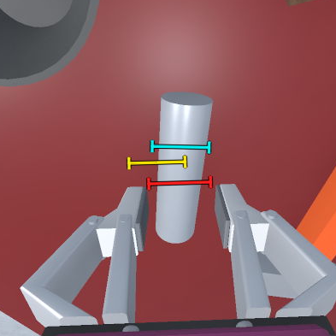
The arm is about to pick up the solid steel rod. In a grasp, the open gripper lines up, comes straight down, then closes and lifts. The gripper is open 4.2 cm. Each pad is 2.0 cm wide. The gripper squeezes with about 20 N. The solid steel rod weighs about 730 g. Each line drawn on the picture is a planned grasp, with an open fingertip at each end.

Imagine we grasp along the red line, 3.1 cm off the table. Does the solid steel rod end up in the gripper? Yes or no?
No
